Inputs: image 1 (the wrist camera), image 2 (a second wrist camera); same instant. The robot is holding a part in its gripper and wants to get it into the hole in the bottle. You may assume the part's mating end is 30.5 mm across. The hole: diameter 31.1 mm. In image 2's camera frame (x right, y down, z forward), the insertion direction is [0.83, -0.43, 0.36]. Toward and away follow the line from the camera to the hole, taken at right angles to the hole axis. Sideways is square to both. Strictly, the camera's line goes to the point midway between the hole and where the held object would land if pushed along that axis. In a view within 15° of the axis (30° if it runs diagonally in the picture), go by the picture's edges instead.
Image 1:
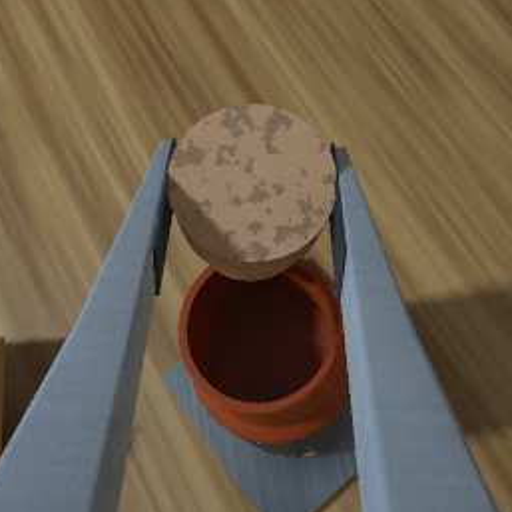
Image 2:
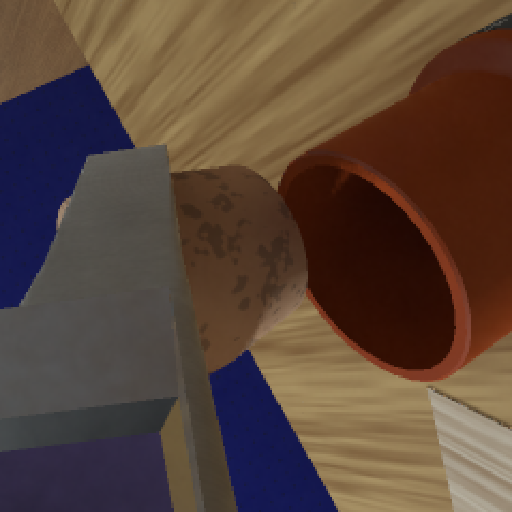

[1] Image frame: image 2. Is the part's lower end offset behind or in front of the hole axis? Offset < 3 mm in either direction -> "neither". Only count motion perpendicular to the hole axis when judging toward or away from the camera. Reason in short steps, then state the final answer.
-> Image 2: leading end at [254, 240], hole at [360, 269]
Image 1: leading end at [250, 225], hole at [258, 325]
Let g be the gap along the axis, d the offset away from image 2's camera, and s the offset downward in image 2
s ≈ -11.4 mm
In image 2 it looks 11.0 mm out along the axis: 0.85 g + 0.53 d + 0.03 s = 11.0
In image 1 it looks 19.7 mm out along the axis: 0.23 g + 0.97 d - 0.13 s = 19.7
Solving: g = 1.9 mm, d = 18.3 mm
Final answer: Behind
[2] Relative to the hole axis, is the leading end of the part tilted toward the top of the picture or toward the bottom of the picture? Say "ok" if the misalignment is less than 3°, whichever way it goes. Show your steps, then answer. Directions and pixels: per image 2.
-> Leading end at [254, 240]
10 mm back along its center line: [202, 262]
If it were straight, that would be at [204, 269]
The difference has a component of 7.1 px toward the top of the picture
At about 6.55 px/mm, that's 7.1 / 6.55 = 1.1 mm
Its back end leans asin(1.1 / 10) = 6° that way, so its leading end points toward the bottom of the picture
Final answer: Down
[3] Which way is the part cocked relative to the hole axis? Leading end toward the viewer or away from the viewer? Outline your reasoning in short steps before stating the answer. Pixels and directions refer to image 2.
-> Leading end at [254, 240]
10 mm back along its center line: [202, 262]
If it were straight, that would be at [204, 269]
The difference has a component of 2.0 px toward the viewer
At about 2.57 px/mm, that's 2.0 / 2.57 = 0.8 mm
Its back end leans asin(0.8 / 10) = 5° that way, so its leading end points away from the viewer
Final answer: Away
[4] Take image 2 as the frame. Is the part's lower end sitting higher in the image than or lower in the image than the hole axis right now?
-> Higher
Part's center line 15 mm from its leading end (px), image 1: [251, 201]
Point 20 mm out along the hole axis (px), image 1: [247, 304]
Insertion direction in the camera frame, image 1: [0.10, 0.43, 0.90]
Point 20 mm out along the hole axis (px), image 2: [245, 342]
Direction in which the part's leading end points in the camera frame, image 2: [0.86, -0.31, 0.41]
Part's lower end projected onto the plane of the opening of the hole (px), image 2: [263, 235]
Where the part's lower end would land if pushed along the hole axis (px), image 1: [251, 228]
